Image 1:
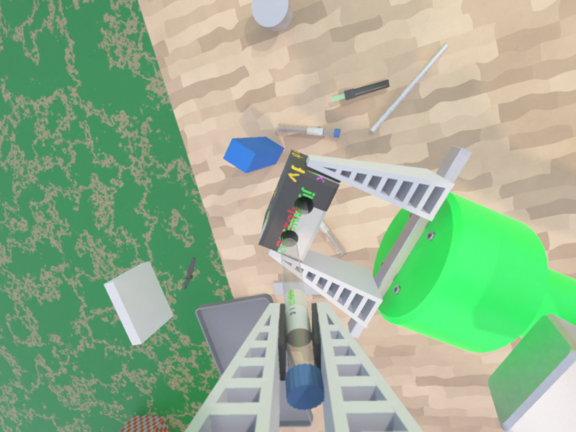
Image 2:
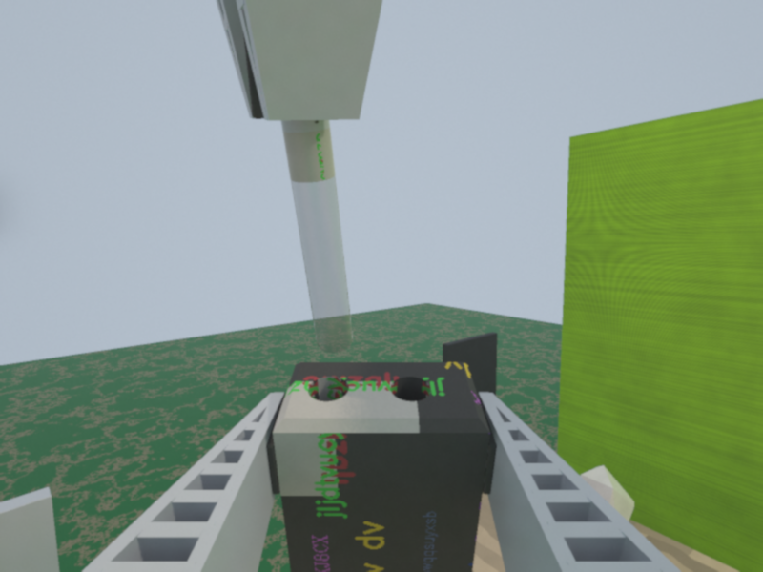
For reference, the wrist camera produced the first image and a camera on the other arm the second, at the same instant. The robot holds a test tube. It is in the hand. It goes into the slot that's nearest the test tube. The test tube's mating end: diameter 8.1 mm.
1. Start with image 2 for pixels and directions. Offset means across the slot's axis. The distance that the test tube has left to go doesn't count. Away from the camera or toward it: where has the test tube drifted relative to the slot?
Away from it

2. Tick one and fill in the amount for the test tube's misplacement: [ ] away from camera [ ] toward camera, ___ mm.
Away from camera, 0.6 mm

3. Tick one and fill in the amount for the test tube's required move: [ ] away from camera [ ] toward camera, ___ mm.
Toward camera, 0.6 mm

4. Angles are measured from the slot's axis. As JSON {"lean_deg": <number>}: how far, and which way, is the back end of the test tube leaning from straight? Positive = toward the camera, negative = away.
{"lean_deg": 5}

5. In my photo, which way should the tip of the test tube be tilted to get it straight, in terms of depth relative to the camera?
Toward the camera

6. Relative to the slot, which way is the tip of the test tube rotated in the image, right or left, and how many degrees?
Right, 4 degrees

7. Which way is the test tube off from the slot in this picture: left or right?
right

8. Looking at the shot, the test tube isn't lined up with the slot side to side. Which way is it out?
Right

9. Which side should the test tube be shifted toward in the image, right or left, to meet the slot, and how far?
Left, 2.1 mm
